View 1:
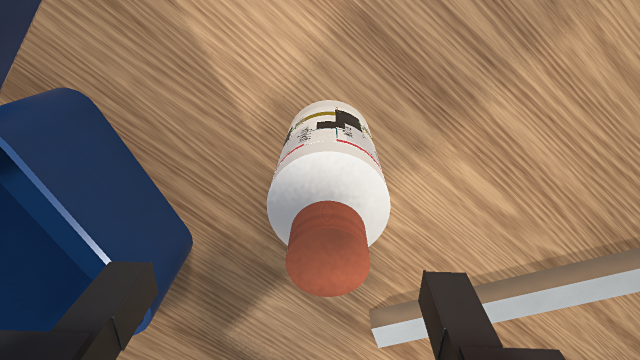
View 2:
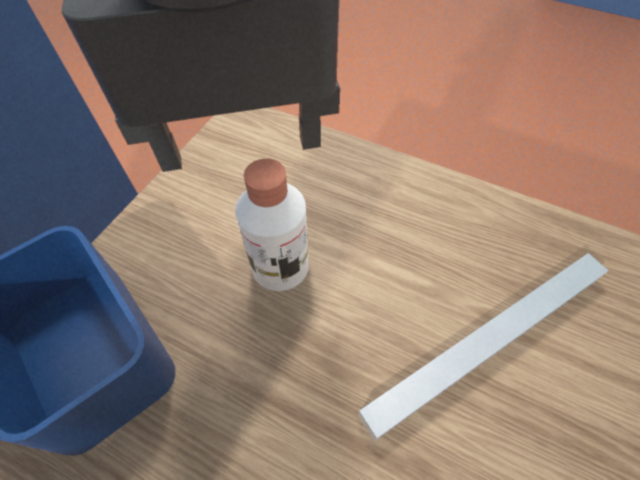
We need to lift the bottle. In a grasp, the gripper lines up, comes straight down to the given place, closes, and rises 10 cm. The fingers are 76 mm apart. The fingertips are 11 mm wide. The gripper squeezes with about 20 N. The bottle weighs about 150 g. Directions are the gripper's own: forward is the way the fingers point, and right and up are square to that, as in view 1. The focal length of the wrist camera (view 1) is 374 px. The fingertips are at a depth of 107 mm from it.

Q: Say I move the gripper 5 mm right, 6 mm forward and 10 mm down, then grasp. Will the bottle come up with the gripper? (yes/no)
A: no

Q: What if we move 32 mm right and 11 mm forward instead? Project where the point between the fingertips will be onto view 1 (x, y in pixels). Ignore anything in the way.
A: [393, 261]
